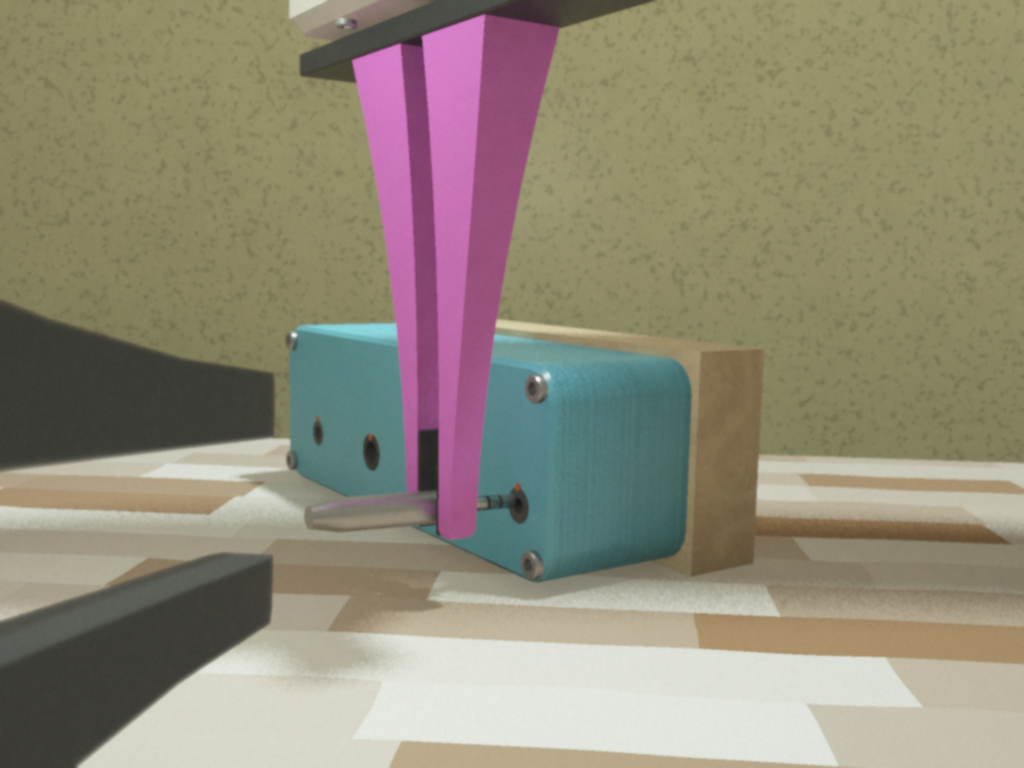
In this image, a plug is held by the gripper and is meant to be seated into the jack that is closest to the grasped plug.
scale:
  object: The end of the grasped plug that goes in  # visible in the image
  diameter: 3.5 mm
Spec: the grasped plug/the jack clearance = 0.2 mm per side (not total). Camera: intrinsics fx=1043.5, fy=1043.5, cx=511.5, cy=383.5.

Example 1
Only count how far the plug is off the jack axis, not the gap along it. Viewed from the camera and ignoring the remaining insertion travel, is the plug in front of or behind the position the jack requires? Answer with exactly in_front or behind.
behind
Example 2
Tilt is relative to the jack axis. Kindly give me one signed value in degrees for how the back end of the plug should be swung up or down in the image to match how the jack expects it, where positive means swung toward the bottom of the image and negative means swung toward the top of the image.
+3°
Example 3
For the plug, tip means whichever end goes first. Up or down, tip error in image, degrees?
Down 3°
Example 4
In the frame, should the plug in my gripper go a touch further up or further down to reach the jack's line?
down
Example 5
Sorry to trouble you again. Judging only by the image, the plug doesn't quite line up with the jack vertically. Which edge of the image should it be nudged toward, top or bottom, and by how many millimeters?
Bottom, 1 mm
